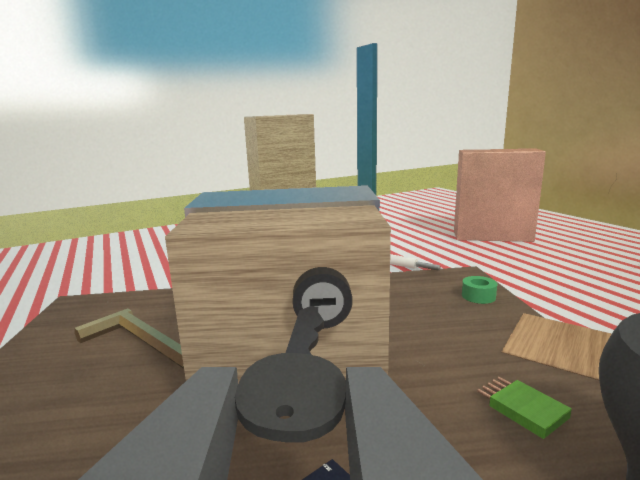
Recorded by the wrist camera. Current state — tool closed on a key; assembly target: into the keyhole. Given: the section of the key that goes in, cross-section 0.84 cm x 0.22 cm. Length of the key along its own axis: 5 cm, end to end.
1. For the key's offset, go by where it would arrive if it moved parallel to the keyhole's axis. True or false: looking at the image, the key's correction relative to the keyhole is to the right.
True
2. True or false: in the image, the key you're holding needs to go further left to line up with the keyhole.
False
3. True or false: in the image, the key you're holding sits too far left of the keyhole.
True
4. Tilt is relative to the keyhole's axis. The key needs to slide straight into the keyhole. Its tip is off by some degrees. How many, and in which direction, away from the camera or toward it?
4 degrees, toward the camera.
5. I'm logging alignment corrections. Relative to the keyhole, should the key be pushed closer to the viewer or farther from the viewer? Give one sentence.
It should be pushed farther from the viewer.
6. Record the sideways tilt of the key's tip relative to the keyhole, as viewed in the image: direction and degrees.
Right, 10°
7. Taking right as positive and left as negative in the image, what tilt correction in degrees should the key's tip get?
-10°
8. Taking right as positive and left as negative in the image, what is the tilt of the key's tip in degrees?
10°
